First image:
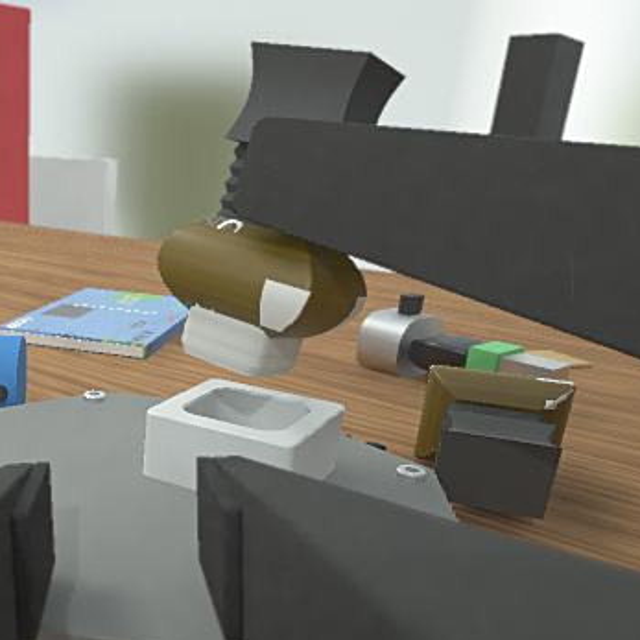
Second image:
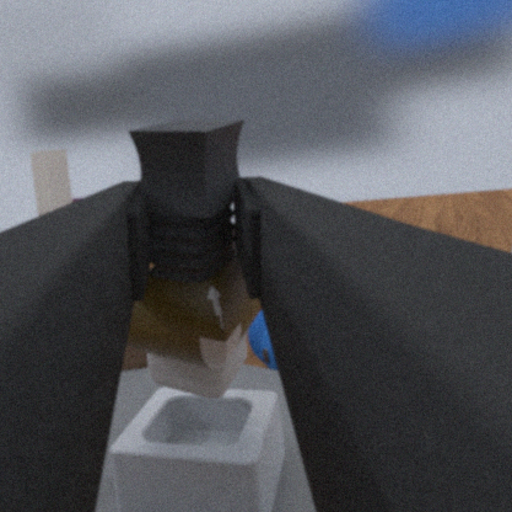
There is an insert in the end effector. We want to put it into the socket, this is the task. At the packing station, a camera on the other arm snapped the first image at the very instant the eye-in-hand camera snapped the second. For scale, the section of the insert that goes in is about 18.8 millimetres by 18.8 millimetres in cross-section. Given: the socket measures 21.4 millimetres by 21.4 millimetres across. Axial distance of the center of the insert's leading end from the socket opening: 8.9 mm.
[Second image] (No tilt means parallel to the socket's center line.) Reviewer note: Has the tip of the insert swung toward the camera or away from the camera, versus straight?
The tip has swung 10° away from the camera.
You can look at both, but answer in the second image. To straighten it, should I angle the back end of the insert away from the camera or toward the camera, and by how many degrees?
Away from the camera, 10 degrees
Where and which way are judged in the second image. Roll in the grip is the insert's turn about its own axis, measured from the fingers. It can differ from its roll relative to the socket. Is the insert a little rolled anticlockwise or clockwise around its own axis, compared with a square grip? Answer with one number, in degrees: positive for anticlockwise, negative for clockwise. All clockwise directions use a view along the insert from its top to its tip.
-24
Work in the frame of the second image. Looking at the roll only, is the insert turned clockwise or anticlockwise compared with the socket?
Clockwise
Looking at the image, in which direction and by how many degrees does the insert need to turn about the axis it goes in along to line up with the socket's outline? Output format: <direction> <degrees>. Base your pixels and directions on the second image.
counterclockwise 7
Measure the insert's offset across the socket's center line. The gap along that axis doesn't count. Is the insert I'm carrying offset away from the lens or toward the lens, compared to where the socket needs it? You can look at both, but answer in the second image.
It's offset away from the lens.
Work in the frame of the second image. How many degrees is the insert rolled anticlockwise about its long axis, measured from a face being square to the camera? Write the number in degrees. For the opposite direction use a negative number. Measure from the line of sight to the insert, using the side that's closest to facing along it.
-24
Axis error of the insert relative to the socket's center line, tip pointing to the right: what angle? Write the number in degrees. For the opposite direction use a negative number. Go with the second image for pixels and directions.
-5
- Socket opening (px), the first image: (247, 407)
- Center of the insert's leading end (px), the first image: (235, 362)
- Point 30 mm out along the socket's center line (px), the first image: (264, 260)
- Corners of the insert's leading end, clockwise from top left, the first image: (180, 351), (222, 349), (289, 374), (249, 377)
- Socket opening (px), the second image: (198, 418)
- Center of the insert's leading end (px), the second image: (198, 372)
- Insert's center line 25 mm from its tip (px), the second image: (194, 270)
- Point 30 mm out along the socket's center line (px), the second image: (181, 286)
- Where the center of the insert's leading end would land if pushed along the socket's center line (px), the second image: (203, 410)
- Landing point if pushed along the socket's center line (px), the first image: (230, 403)
